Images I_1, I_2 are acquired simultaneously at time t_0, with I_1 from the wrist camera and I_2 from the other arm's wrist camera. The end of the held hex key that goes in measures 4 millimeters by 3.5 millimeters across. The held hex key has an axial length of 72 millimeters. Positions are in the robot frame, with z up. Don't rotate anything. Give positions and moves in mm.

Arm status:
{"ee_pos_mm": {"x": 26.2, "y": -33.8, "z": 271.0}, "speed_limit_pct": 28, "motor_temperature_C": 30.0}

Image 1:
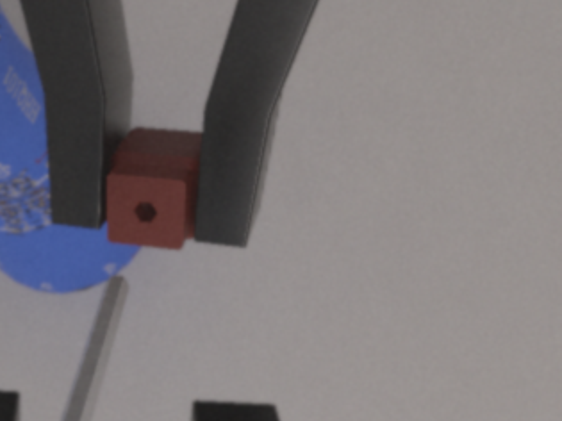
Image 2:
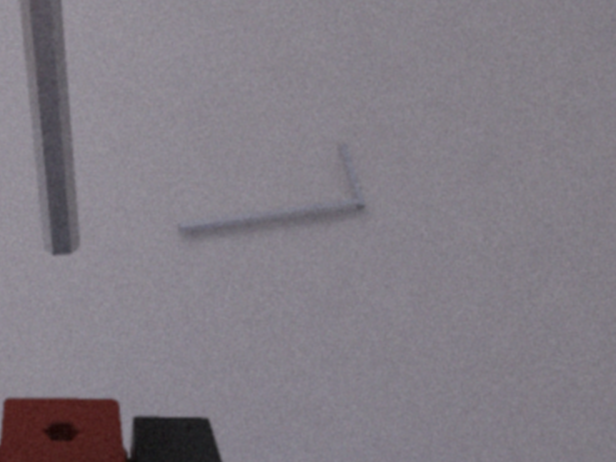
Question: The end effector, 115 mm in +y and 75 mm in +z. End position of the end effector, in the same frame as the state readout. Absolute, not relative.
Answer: {"x": 26.2, "y": 81.2, "z": 346.0}
